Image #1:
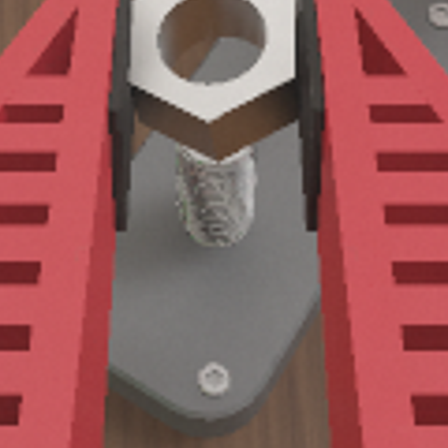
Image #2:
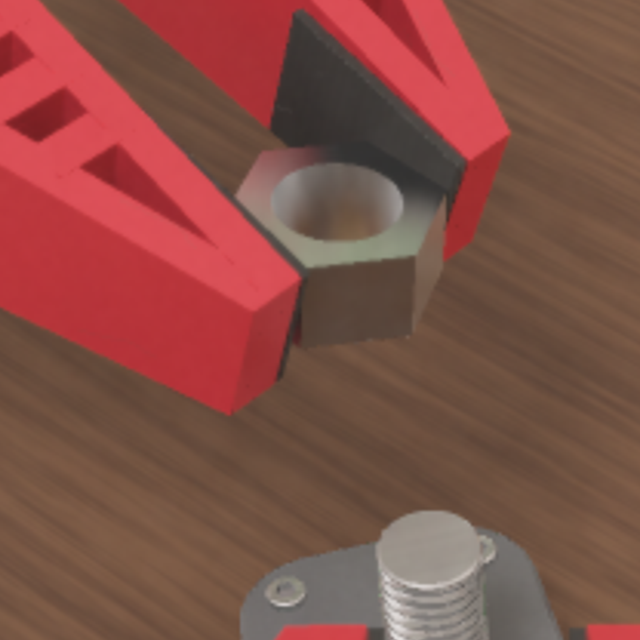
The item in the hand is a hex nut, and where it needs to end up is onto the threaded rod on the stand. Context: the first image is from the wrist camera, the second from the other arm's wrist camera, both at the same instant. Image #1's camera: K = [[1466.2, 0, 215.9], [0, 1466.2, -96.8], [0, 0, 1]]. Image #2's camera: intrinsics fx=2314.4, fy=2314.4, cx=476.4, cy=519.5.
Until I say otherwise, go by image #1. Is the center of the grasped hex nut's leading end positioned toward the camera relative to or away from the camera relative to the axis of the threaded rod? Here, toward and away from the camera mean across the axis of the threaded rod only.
toward
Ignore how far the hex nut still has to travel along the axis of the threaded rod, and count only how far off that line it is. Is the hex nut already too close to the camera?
Yes
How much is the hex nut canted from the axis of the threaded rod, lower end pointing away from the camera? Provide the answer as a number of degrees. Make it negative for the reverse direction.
-1.6
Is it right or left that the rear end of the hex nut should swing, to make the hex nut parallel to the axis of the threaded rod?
right
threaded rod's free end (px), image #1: (216, 128)
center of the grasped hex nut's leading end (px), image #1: (221, 81)
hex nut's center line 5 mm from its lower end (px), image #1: (215, 55)
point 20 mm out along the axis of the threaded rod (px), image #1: (215, 43)
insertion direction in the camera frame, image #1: [0.00, 0.59, 0.81]
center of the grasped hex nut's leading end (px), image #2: (335, 284)
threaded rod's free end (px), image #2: (429, 547)
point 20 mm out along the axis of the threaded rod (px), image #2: (417, 388)
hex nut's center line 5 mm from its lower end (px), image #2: (336, 236)
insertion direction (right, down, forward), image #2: [0.03, 0.68, 0.74]
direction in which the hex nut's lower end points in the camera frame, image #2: [-0.06, 0.72, 0.69]
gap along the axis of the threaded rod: 26.9 mm
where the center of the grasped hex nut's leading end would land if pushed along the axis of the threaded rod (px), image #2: (358, 504)
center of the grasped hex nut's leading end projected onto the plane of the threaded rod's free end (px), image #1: (220, 195)
